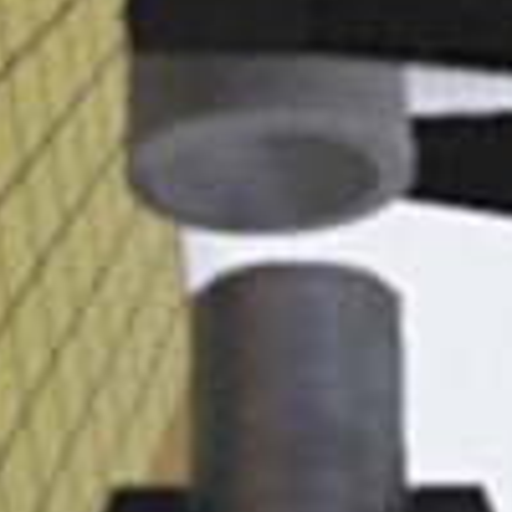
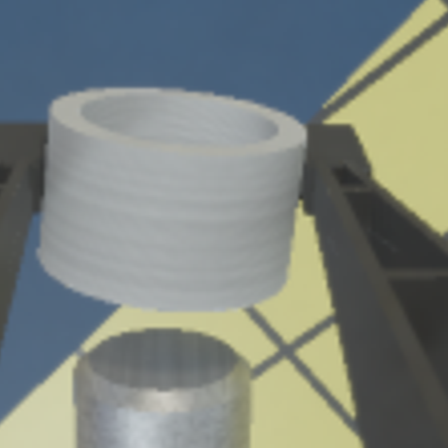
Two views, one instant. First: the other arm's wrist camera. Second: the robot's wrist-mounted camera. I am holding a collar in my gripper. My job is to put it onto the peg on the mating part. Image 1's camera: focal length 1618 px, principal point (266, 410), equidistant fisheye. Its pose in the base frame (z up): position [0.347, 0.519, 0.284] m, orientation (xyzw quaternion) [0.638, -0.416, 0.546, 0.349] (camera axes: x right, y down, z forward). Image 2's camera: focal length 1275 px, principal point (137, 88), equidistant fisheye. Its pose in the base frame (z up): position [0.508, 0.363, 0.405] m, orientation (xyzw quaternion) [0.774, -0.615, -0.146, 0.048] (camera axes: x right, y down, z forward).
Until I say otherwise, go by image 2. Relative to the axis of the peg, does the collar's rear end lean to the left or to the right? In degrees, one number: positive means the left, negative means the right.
-5

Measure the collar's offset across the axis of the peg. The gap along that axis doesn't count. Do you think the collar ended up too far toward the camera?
No

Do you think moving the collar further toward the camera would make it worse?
No

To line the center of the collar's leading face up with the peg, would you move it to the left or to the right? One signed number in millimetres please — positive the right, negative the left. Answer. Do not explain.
0

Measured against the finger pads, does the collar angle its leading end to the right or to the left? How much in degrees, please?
Left, 5°
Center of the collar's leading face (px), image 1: (267, 181)
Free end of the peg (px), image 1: (296, 284)
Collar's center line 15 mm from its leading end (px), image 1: (266, 63)
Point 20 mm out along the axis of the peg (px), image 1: (294, 113)
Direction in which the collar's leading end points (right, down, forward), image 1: [0.01, 0.95, -0.30]
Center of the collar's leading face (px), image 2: (163, 264)
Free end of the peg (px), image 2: (163, 357)
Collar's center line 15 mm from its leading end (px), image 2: (175, 152)
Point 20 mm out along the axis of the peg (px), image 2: (164, 212)
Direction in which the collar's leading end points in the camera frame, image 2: [-0.09, 0.97, 0.22]
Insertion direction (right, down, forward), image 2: [0.00, 0.97, 0.23]
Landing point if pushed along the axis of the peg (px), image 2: (162, 348)
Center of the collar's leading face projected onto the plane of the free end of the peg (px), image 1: (268, 284)
